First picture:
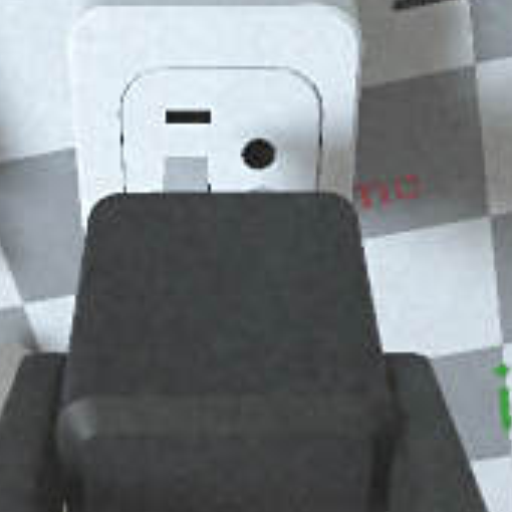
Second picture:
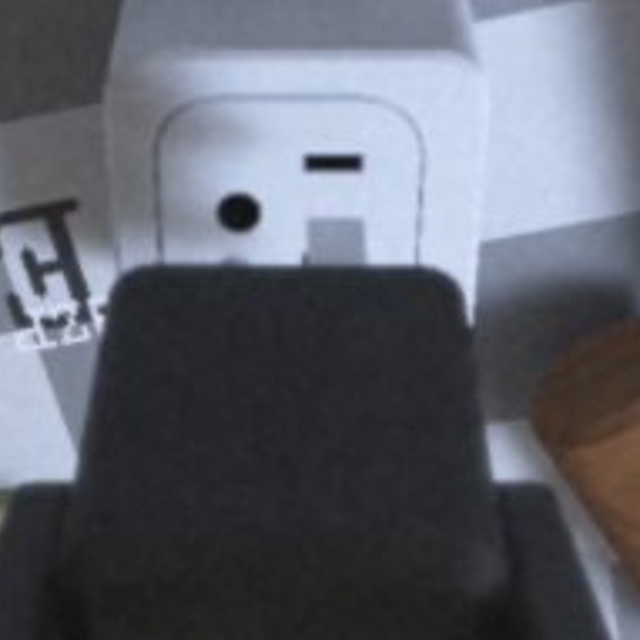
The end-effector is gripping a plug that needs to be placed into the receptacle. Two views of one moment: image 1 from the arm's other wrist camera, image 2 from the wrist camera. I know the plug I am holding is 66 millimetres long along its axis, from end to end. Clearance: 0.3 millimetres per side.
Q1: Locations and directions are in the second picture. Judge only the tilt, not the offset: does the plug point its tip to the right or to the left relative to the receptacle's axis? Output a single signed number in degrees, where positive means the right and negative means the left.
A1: 0.4
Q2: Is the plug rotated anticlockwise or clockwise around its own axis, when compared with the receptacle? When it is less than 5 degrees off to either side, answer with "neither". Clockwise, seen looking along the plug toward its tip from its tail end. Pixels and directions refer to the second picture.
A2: neither
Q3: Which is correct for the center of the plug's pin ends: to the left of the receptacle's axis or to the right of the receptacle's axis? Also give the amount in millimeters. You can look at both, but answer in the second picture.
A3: 0 mm
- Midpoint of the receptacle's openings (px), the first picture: (221, 154)
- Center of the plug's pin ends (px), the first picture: (221, 198)
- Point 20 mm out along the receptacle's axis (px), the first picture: (221, 219)
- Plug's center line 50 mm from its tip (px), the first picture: (225, 411)
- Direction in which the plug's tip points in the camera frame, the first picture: [-0.01, -0.63, 0.78]
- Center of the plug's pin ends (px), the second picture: (288, 273)
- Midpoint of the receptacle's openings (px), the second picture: (288, 213)
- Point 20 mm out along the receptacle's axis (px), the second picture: (288, 298)
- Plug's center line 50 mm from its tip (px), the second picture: (283, 555)
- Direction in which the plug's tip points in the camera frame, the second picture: [0.01, -0.63, 0.78]
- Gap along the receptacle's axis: 14 mm
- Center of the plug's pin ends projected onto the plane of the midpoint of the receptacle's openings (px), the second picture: (288, 214)
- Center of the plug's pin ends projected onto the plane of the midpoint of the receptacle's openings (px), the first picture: (221, 153)
